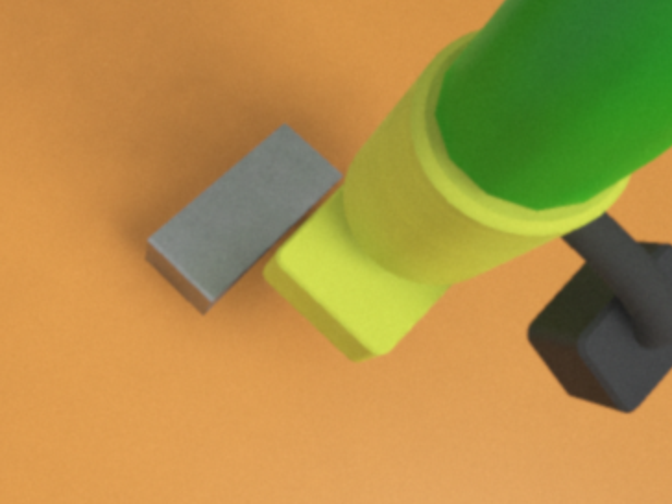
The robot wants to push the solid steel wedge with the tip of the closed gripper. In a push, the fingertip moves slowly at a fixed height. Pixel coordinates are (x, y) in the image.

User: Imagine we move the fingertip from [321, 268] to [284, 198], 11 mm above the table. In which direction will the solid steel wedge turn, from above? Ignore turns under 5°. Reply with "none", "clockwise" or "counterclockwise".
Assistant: counterclockwise
